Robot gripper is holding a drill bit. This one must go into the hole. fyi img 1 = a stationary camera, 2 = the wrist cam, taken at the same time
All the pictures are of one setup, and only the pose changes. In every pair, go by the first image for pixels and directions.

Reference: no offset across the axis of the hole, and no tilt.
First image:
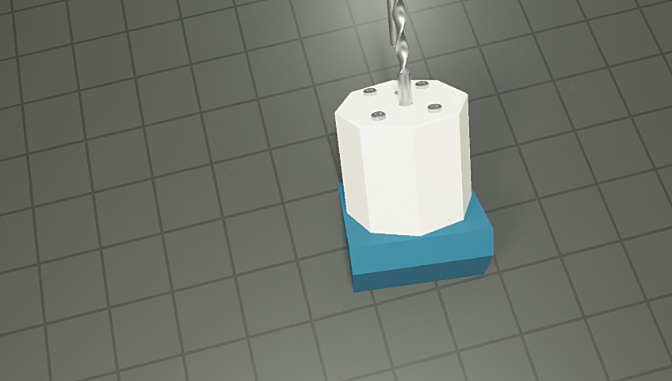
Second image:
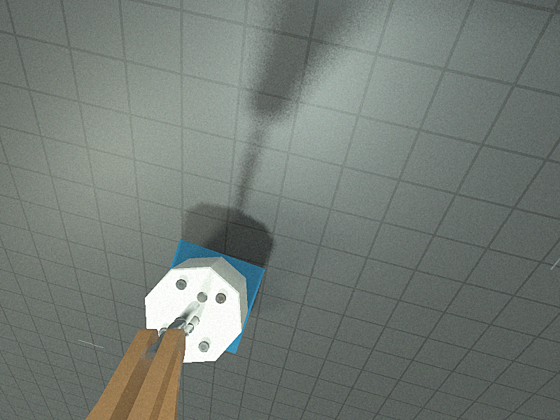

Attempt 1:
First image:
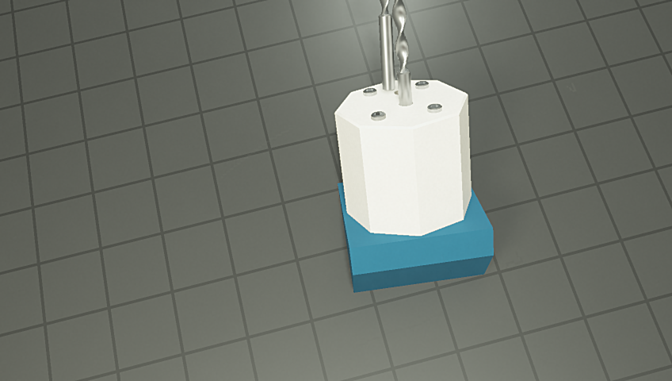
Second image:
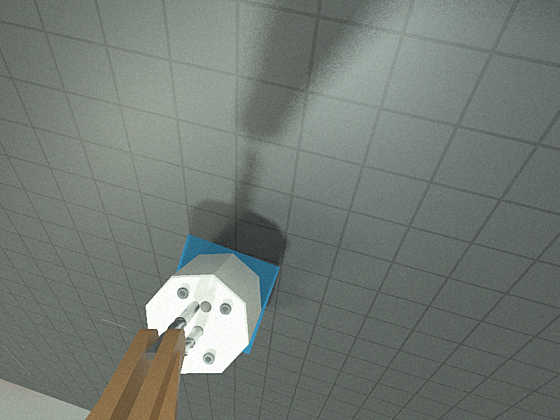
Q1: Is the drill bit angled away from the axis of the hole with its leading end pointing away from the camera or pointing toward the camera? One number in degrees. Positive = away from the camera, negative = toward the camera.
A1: -8.2
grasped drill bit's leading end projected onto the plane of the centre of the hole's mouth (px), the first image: (389, 94)

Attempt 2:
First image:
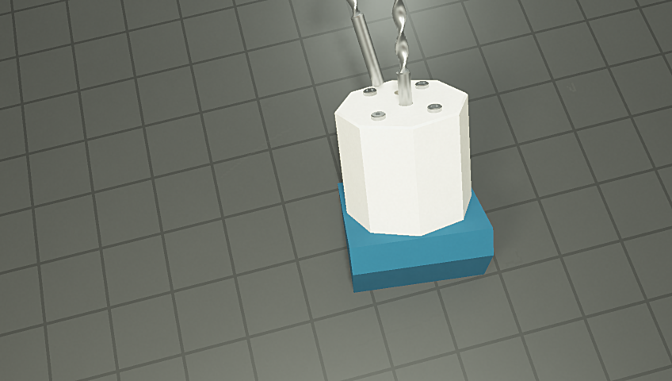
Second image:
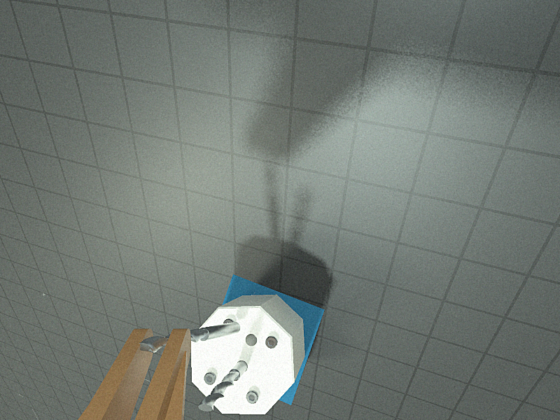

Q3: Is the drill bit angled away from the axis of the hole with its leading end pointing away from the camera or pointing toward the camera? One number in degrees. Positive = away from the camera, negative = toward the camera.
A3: -0.2
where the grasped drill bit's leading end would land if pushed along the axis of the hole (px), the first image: (379, 92)

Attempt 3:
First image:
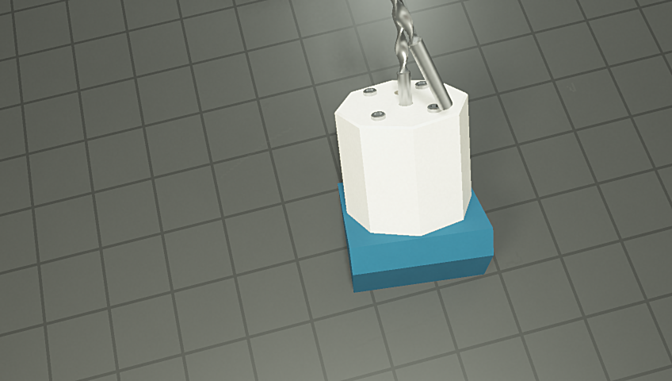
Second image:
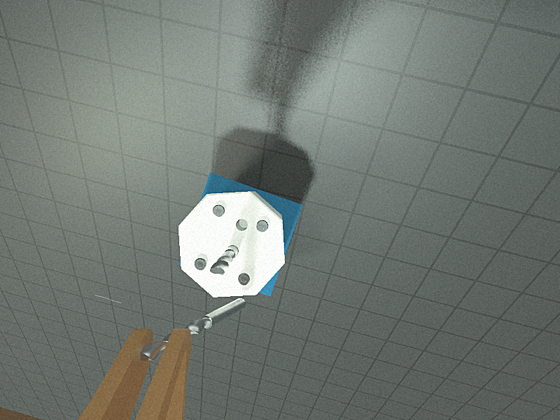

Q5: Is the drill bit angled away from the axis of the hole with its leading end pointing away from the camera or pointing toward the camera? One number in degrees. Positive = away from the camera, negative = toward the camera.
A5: +11.8
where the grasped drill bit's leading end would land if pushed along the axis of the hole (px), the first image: (447, 119)
